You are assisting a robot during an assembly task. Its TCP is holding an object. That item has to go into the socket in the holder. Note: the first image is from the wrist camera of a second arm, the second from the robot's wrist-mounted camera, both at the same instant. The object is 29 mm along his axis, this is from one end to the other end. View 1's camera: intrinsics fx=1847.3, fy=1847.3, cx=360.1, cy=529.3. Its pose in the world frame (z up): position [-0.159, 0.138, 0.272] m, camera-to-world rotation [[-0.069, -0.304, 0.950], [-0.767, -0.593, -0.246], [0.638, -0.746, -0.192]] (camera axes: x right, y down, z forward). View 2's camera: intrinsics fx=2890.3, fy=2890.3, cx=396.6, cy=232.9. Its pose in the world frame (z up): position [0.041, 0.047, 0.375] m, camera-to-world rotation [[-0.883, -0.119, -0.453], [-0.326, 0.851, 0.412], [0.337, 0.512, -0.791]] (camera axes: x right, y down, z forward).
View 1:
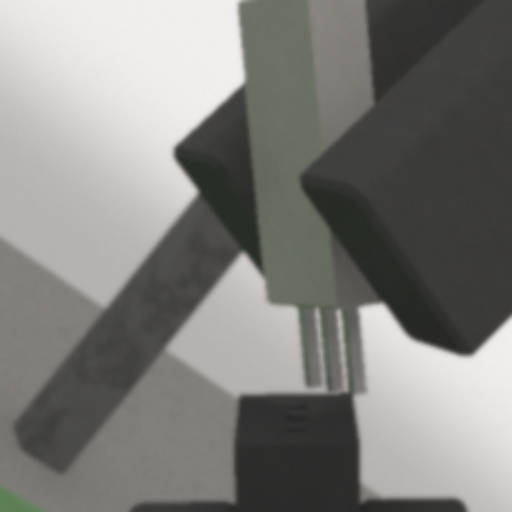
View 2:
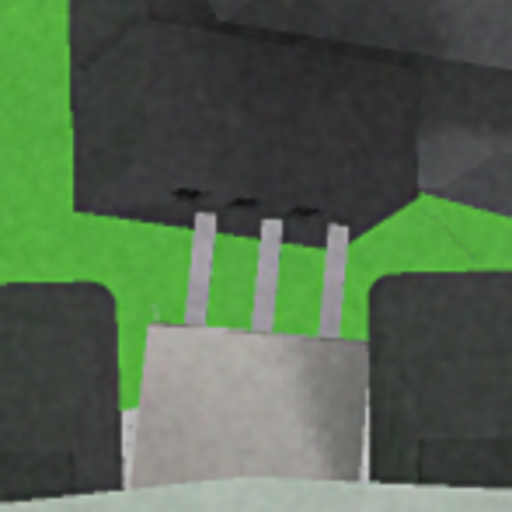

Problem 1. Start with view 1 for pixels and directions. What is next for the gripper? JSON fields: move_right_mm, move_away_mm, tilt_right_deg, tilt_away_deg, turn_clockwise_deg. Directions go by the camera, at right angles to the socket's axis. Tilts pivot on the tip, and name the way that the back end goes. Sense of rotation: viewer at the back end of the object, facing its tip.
{"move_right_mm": -3.0, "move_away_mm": -0.1, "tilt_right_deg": 5, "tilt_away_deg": -5, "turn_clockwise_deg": 27}
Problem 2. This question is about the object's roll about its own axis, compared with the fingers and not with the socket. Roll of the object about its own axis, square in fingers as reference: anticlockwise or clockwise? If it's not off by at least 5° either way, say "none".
none
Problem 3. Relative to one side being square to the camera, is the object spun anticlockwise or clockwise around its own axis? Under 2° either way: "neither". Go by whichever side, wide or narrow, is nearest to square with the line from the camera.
Anticlockwise
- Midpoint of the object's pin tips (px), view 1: (335,390)
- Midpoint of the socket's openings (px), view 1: (296,417)
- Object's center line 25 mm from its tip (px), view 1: (303,52)
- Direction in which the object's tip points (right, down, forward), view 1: [0.09, 0.97, 0.21]
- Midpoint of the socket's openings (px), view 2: (246,205)
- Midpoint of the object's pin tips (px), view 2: (272,222)
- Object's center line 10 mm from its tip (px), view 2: (254,405)
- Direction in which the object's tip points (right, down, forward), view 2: [0.08, -0.94, 0.32]
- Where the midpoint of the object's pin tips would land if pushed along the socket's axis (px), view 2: (271,186)
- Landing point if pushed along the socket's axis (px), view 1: (335,416)
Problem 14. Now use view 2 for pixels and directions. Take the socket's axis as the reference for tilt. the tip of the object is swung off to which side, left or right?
right
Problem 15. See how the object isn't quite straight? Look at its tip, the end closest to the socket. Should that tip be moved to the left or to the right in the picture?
Left
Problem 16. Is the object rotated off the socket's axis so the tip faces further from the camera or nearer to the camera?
Nearer
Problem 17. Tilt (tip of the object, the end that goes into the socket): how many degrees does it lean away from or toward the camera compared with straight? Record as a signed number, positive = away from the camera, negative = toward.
-2°
